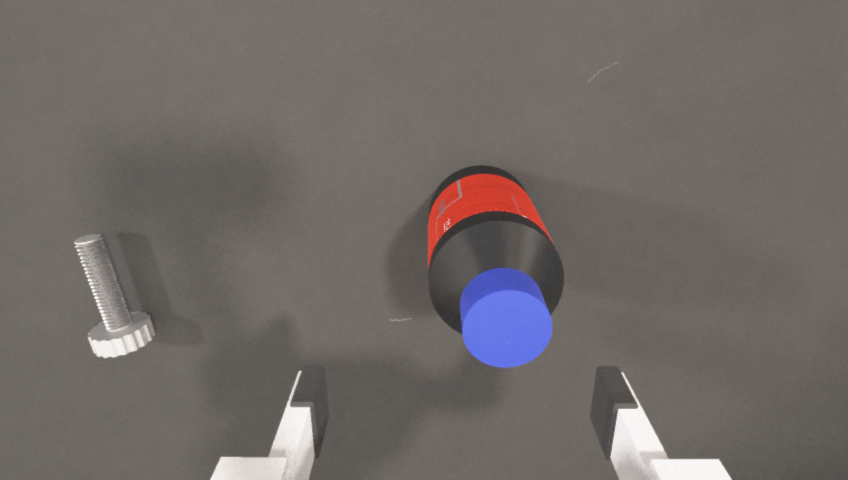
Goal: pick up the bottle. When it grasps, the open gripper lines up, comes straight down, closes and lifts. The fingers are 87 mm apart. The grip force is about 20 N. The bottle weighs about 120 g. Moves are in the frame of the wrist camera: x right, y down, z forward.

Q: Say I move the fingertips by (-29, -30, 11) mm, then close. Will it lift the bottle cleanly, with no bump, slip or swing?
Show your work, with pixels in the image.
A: Open fingertips: (250, 297) and (499, 297)
Their height above the table: 84 mm
Way in: a finger hits the bottle at (507, 356).
Answer: No.
